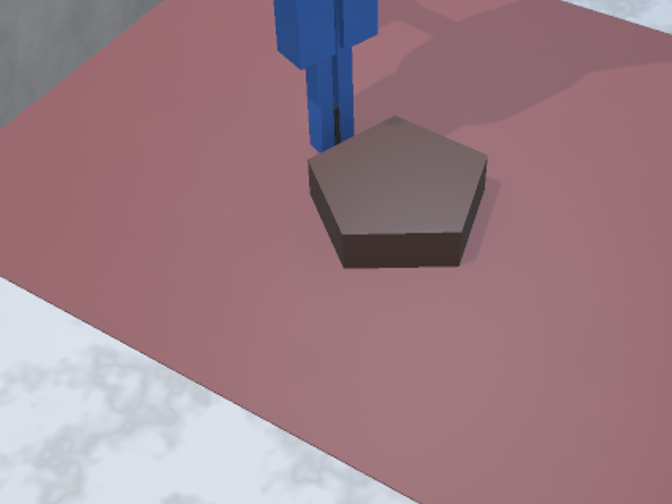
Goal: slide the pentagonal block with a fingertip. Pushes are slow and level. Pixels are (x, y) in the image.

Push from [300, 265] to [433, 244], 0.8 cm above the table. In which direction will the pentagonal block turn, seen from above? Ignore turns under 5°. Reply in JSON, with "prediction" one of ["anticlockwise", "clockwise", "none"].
{"prediction": "anticlockwise"}
